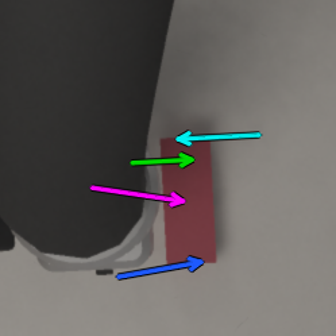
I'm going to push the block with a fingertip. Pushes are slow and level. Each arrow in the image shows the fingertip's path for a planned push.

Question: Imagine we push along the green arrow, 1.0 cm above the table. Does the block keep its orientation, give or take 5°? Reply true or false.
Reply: false
